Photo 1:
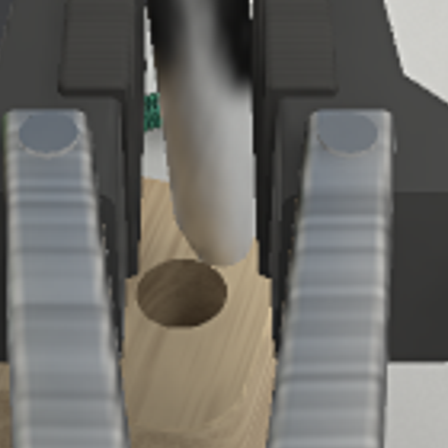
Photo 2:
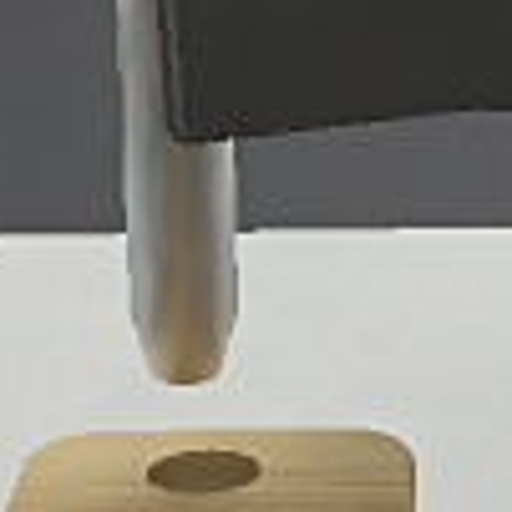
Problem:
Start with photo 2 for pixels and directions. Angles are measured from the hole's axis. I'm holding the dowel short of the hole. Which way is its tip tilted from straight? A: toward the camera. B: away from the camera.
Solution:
B

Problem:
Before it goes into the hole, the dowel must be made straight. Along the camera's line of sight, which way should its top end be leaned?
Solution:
Away from the camera

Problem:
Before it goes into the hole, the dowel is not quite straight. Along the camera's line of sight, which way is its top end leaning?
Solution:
Toward the camera

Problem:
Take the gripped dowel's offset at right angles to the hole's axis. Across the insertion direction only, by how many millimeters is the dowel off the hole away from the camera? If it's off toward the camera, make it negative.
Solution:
+5 mm

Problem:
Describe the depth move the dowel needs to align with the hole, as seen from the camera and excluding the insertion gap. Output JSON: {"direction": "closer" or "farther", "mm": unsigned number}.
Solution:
{"direction": "closer", "mm": 5}

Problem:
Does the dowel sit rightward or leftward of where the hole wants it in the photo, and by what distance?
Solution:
Leftward, 1 mm

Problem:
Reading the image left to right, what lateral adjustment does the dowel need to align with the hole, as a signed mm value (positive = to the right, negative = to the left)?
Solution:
+1 mm
